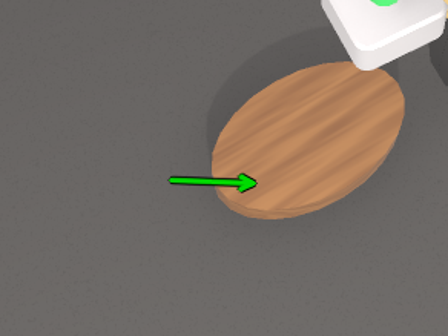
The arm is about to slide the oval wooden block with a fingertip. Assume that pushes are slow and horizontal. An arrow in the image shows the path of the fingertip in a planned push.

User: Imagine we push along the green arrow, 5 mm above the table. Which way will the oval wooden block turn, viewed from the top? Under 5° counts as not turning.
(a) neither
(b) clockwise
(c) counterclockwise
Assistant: c
